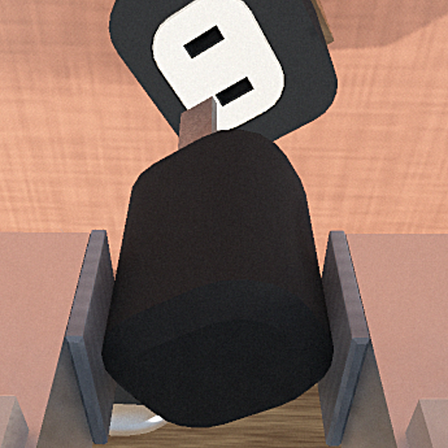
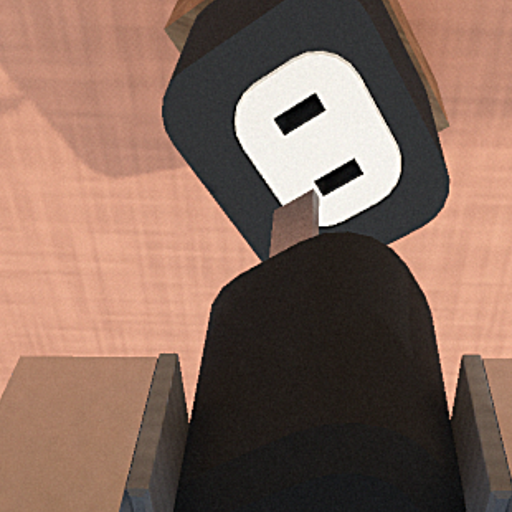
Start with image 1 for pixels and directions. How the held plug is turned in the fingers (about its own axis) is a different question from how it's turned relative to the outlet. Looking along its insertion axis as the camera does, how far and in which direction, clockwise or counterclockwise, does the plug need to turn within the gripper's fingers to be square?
It needs to turn 31° clockwise in the fingers.

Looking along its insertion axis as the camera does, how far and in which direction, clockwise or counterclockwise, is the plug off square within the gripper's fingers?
It's 31° counterclockwise off square in the fingers.

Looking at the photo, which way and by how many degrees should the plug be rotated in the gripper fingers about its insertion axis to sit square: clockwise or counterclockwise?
clockwise, 31°
